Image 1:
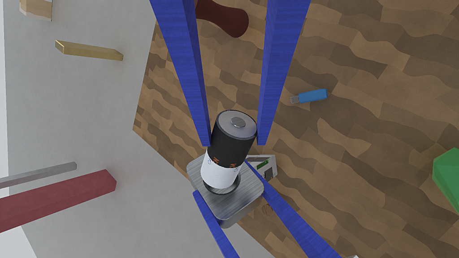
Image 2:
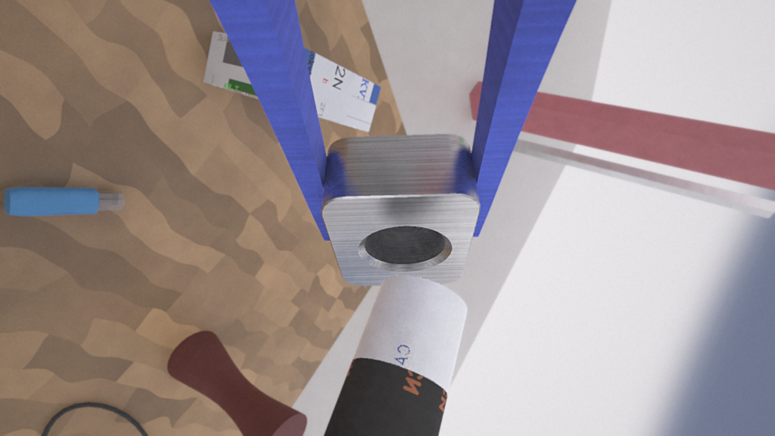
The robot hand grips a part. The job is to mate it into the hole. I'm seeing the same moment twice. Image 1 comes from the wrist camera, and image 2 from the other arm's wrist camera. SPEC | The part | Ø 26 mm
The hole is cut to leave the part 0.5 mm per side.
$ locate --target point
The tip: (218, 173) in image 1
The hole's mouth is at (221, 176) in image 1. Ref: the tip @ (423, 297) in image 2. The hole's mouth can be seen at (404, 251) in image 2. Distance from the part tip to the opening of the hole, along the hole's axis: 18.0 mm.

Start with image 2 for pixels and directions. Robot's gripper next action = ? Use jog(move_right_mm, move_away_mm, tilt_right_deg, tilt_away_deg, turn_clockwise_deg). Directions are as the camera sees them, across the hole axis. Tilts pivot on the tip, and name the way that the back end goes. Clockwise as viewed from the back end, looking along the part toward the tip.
jog(-5.1, 4.0, 19, 3, 0)
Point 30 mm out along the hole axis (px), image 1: (219, 157)
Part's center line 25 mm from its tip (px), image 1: (226, 151)
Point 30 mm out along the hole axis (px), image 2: (408, 343)
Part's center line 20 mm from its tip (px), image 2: (403, 364)
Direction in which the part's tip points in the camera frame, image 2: [0.32, -0.77, 0.55]
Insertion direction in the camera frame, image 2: [-0.01, -0.83, 0.56]
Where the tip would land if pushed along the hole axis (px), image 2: (420, 244)
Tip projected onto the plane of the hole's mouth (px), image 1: (219, 184)
